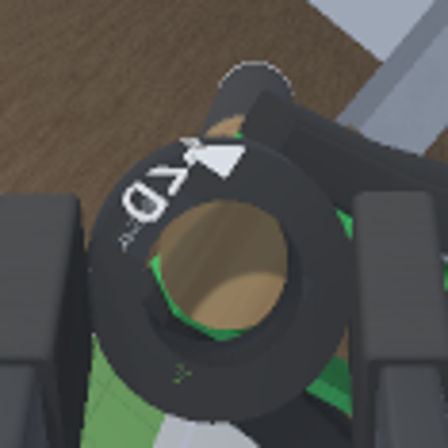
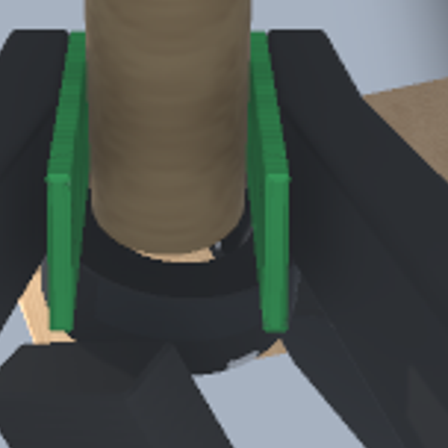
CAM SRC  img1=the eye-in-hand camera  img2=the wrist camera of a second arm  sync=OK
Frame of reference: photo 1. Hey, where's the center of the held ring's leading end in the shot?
(212, 262)
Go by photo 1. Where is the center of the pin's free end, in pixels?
(229, 256)
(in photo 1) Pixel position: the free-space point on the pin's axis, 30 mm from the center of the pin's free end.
(218, 326)
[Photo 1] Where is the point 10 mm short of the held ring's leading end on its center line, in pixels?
(223, 283)
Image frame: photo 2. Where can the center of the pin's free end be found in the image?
(168, 196)
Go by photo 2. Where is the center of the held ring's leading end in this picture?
(176, 209)
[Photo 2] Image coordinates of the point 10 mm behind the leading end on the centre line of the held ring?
(168, 281)
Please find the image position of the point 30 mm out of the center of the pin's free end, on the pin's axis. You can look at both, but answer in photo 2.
(168, 381)
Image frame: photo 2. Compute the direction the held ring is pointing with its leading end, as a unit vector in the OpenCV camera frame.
[0.09, -0.90, -0.42]
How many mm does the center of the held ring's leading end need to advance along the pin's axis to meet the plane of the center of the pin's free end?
3.5 mm
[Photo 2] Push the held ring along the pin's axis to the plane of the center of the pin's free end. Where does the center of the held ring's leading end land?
(177, 186)
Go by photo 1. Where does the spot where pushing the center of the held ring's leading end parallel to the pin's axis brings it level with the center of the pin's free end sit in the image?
(214, 256)
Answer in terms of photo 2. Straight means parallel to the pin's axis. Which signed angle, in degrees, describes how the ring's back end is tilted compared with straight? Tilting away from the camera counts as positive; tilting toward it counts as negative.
-7.5°
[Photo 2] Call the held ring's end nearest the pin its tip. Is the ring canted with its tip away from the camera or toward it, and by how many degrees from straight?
Tip away from the camera, 7.5°
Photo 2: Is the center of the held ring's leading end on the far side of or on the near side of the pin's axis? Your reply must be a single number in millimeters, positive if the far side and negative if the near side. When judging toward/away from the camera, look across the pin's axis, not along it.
1.5
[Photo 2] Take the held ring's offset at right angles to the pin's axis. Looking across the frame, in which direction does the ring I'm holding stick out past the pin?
To the right.
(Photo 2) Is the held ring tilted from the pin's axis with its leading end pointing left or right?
right
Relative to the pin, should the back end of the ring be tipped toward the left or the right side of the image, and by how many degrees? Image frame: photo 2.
Toward the right side, 5.3 degrees
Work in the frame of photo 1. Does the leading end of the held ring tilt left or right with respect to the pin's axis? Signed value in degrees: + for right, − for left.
-9.2
